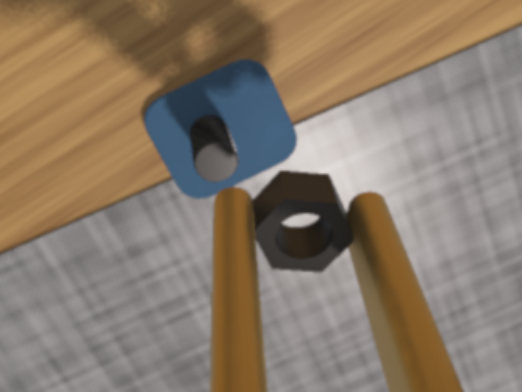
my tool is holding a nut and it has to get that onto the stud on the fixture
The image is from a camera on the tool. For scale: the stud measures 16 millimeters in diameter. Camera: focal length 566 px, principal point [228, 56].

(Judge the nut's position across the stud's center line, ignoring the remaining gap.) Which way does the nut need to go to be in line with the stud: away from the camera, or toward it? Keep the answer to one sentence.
It needs to go toward the camera.
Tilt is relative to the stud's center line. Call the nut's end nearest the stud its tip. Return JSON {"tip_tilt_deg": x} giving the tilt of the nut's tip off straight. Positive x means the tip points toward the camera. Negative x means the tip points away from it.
{"tip_tilt_deg": 5}
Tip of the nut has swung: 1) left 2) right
2
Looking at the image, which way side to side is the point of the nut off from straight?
Right
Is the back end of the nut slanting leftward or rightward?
It slants leftward.
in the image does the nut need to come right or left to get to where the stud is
left
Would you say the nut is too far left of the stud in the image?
No
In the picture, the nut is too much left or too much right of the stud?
Too much right
